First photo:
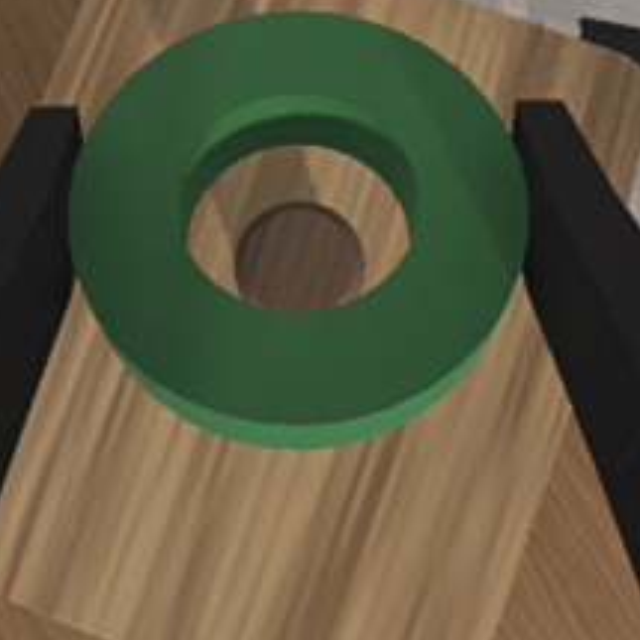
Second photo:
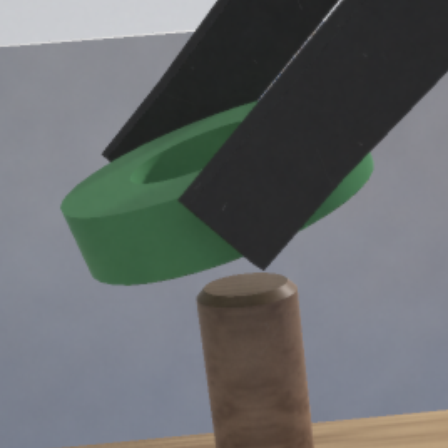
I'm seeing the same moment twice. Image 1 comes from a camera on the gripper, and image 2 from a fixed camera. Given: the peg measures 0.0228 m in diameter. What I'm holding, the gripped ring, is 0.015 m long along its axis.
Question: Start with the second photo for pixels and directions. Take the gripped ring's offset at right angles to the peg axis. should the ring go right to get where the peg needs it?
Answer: yes

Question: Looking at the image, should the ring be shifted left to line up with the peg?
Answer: No

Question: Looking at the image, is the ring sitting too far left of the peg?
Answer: Yes

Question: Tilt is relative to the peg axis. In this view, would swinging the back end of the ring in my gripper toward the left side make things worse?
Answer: Yes

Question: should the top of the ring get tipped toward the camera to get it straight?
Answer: no

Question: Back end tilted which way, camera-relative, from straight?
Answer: Toward the camera.

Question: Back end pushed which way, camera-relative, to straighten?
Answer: Away from the camera.
